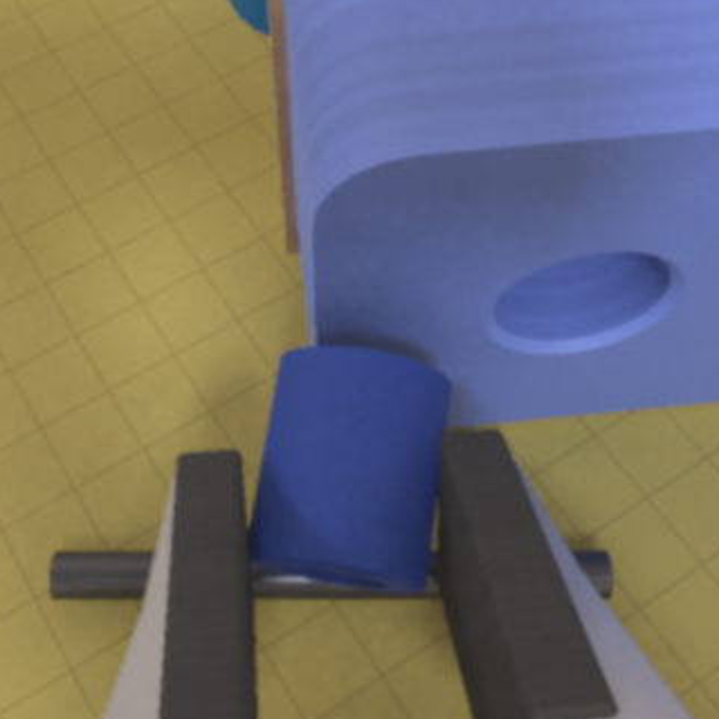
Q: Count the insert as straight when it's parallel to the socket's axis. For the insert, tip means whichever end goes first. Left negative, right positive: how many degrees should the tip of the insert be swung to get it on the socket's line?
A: -17.2°
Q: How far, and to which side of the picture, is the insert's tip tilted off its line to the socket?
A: 17.2° to the right
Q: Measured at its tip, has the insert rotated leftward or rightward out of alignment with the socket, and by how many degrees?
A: Rightward, 17.2°
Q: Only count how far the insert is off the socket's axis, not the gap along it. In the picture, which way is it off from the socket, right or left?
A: left
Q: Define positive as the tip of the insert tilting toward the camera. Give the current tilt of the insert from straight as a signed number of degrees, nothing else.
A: 7.9
